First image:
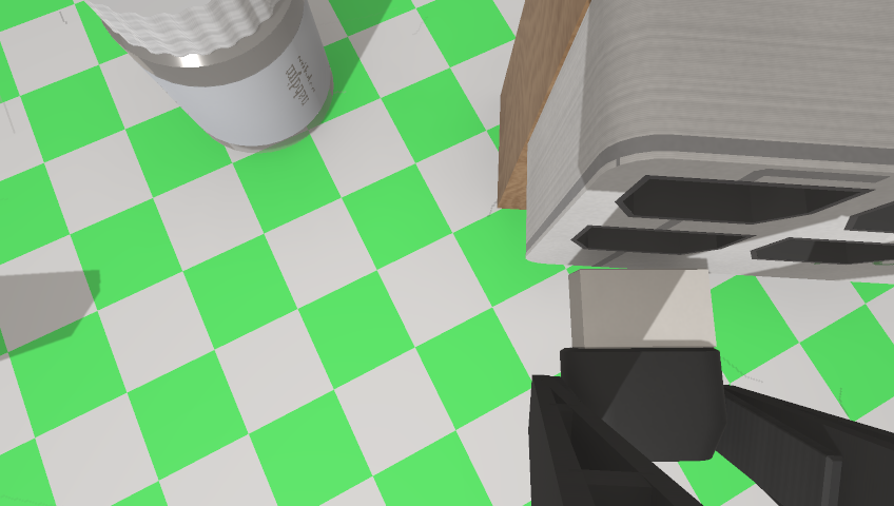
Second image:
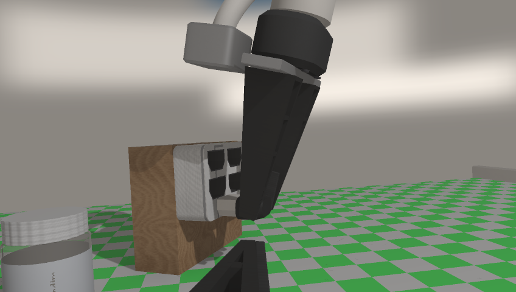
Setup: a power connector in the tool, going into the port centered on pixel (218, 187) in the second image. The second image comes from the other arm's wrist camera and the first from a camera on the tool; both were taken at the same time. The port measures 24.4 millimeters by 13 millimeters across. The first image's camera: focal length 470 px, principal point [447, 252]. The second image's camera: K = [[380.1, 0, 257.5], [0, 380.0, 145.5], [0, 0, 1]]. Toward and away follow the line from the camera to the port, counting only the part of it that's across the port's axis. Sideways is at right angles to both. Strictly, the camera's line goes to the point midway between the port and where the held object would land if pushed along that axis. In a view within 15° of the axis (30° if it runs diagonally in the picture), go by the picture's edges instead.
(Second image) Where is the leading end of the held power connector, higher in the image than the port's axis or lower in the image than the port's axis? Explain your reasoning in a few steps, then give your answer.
Leading end at [223, 204], port at [218, 187]
Gap along the axis ≈ 2.8 mm
Pushed straight in, it lands at [220, 204]
Its miss has a component of 17.3 px down in the image
Scale that way ≈ 1.38 px/mm
Offset = 17.3 / 1.38 = 12.5 mm
Answer: lower
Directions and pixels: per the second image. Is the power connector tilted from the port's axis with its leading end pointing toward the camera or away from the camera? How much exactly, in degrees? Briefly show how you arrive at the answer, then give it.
Leading end at [223, 204]
30 mm back along its center line: [262, 206]
If it were straight, that would be at [262, 205]
The difference has a component of 1.0 px away from the camera
At about 0.51 px/mm, that's 1.0 / 0.51 = 2.0 mm
Its rear end leans asin(2.0 / 30) = 4° that way, so its leading end points toward the camera
Answer: toward, 4°
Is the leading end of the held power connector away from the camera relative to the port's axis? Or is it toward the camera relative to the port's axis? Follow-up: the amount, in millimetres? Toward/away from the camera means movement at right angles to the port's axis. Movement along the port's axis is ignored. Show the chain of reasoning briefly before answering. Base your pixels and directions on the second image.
The second image: leading end at [223, 204], port at [218, 187]
The first image: leading end at [630, 273], port at [650, 242]
Let g be the gap along the axis, d the offset away from the second image's camera, and s the offset downward in the second image
s ≈ 12.5 mm
In the second image it looks 4.2 mm out along the axis: 0.89 g + 0.46 d - 0.01 s = 4.2
In the first image it looks -3.9 mm across the axis (right is positive): 0.82 d - 0.57 s = -3.9
Solving: g = 2.8 mm, d = 3.9 mm
Answer: away, 3.9 mm
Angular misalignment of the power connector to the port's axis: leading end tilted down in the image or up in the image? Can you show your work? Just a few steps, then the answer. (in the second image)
Leading end at [223, 204]
30 mm back along its center line: [262, 206]
If it were straight, that would be at [262, 205]
The difference has a component of 1.2 px down in the image
At about 1.44 px/mm, that's 1.2 / 1.44 = 0.8 mm
Its rear end leans asin(0.8 / 30) = 2° that way, so its leading end points up in the image
Answer: up
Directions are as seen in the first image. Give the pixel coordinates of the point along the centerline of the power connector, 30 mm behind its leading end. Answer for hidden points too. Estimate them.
[643, 436]
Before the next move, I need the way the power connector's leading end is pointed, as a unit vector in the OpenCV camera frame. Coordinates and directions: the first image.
[-0.01, -0.98, 0.19]
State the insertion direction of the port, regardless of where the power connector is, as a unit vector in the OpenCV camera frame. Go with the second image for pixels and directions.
[-0.93, 0.04, 0.36]
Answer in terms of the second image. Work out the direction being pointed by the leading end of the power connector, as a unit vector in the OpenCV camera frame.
[-0.95, 0.00, 0.31]
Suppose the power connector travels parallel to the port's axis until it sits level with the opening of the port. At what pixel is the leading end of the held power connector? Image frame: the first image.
[629, 258]
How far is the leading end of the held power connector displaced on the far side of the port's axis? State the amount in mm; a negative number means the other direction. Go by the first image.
+12.7
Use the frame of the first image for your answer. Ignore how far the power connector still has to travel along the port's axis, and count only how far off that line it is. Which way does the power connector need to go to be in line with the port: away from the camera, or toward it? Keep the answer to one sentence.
It needs to go toward the camera.
